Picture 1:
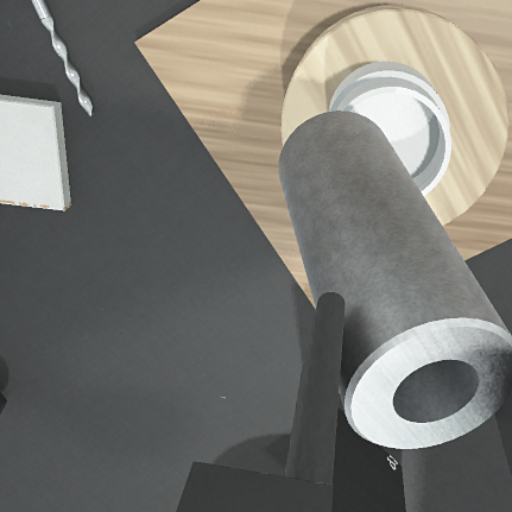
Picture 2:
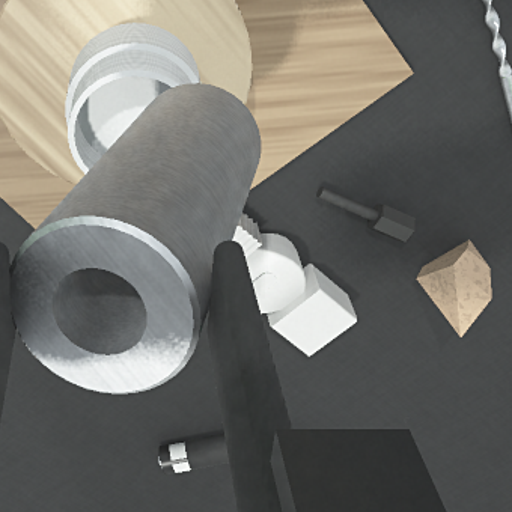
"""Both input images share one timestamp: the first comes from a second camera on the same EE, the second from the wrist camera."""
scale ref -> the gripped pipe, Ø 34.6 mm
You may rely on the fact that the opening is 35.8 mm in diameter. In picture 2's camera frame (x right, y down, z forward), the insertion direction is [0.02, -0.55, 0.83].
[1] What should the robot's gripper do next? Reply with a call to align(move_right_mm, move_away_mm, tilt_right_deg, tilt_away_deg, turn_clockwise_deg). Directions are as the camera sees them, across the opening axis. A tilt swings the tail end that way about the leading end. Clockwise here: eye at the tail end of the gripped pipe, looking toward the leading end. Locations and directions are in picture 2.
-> align(-17.1, 2.3, 14, 8, 0)
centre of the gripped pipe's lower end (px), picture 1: [336, 166]
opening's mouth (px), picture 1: [390, 149]
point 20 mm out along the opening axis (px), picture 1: [394, 168]
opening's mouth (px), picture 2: [135, 135]
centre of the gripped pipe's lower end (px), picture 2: [197, 146]
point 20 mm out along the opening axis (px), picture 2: [135, 165]
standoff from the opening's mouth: 0.016 m
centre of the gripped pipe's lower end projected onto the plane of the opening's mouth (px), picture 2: [193, 122]
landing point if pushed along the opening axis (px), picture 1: [337, 150]
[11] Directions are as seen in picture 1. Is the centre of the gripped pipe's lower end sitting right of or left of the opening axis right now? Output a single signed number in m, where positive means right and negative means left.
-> -0.017
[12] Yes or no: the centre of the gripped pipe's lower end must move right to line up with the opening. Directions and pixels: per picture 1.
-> yes
